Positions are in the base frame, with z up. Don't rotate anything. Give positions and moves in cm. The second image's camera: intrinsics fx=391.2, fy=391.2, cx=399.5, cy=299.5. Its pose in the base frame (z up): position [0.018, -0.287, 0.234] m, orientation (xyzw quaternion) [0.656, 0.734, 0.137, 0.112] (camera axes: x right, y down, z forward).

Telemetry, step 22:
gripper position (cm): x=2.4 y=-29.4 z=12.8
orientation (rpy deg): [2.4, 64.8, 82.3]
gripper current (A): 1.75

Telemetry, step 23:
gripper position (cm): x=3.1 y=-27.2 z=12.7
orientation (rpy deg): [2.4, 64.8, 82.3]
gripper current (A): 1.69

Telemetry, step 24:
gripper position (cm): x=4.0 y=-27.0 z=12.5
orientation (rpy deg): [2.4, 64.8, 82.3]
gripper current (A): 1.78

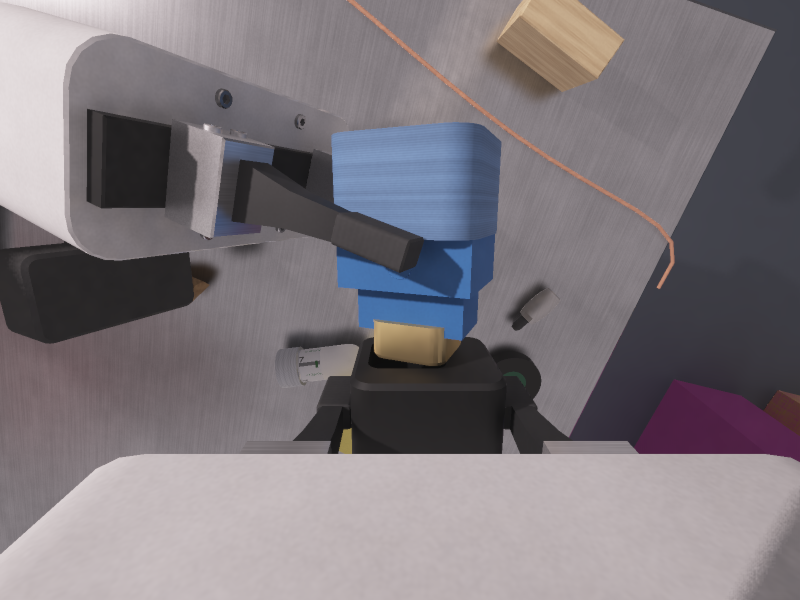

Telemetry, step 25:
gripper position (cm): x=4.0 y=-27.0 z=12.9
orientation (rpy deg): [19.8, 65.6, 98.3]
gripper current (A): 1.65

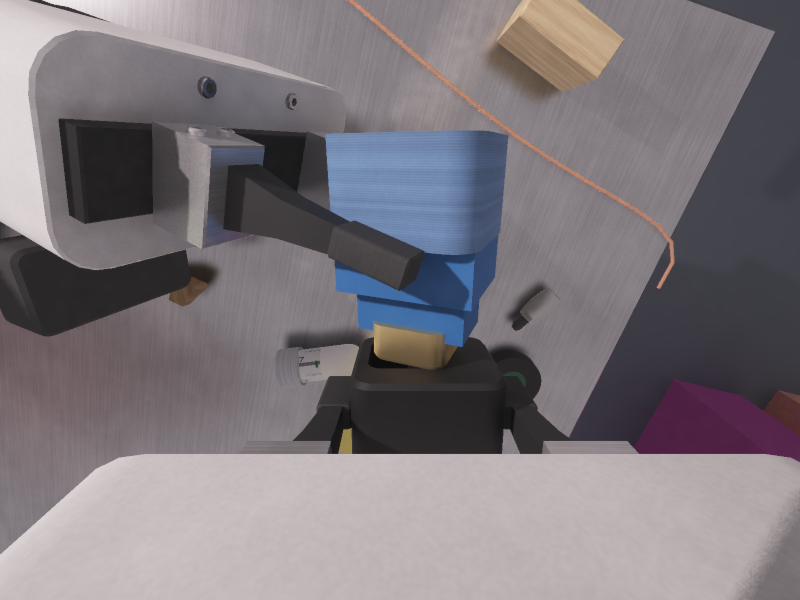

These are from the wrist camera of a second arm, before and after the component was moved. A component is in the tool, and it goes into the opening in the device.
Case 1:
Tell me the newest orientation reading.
[19.8, 65.6, 98.3]
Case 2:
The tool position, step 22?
x=2.4 y=-29.4 z=12.8
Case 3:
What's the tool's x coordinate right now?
4.0
